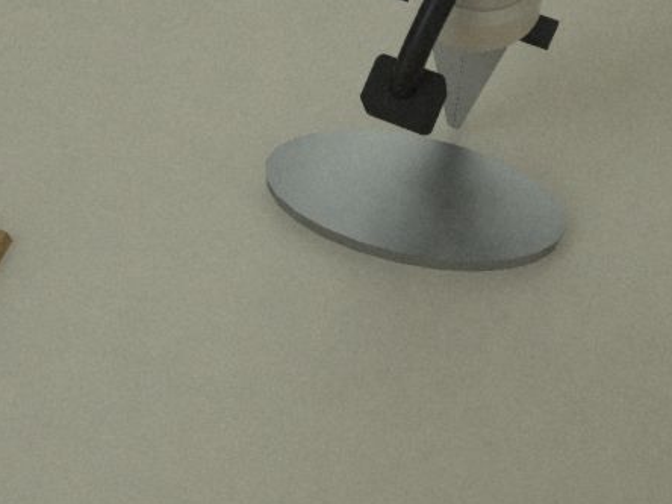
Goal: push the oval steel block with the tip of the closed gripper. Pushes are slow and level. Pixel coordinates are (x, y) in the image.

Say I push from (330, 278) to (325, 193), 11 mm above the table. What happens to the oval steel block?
It slides, and turns clockwise by about 15° (seen from above).
